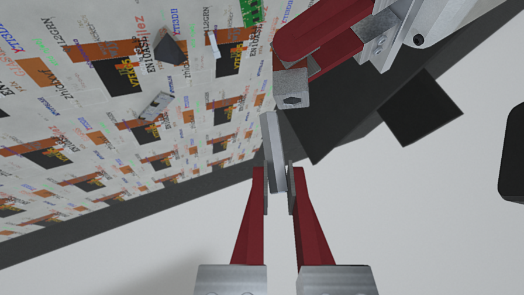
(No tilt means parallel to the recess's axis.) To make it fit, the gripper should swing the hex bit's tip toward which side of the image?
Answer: Right
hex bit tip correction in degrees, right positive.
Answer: 8
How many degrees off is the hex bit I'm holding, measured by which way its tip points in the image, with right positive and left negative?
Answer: -8°
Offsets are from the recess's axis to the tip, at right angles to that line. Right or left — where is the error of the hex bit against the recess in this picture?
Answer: Left
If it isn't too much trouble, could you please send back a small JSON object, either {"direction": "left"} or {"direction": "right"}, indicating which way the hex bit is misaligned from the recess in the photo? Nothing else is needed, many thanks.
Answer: {"direction": "left"}
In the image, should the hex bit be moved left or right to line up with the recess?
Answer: Right
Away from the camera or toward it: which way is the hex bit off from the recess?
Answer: toward
